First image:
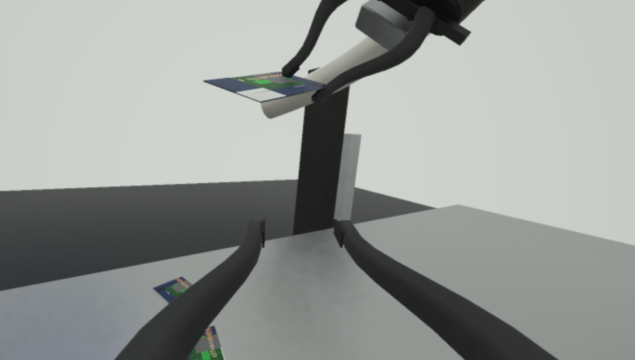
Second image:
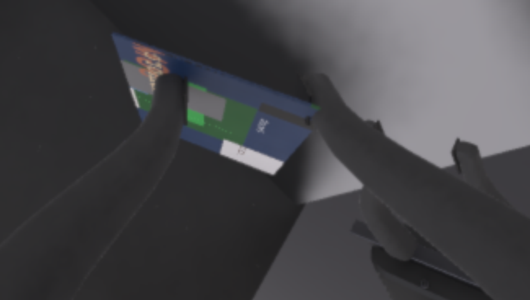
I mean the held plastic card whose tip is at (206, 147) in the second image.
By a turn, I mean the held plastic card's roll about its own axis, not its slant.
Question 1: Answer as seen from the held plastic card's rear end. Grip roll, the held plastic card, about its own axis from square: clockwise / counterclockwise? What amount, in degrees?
Clockwise, 21°
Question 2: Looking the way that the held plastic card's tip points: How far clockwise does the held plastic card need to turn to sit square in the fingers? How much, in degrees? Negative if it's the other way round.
-21
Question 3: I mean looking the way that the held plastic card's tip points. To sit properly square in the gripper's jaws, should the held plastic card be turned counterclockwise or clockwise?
Counterclockwise
